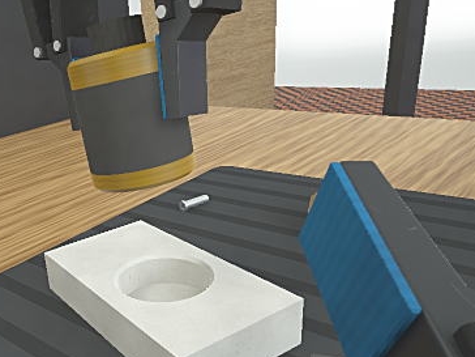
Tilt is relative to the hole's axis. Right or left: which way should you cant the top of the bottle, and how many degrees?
Right, 7 degrees
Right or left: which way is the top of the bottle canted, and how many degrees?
Left, 7 degrees
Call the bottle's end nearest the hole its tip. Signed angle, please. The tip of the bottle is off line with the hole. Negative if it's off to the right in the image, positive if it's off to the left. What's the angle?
-7°
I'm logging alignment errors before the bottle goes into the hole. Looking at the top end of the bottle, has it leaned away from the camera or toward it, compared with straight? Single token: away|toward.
away
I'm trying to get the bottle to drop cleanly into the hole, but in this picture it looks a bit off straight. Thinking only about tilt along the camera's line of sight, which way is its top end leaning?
Away from the camera
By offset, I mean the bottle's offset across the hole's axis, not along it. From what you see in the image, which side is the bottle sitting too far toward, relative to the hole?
The left
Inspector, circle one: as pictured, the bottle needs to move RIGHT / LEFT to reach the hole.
Right
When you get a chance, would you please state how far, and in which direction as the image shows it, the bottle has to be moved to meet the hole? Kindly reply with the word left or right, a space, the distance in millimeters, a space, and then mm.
right 6 mm
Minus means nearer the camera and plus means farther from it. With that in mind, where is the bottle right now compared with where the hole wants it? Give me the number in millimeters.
-14 mm
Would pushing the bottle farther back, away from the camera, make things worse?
No
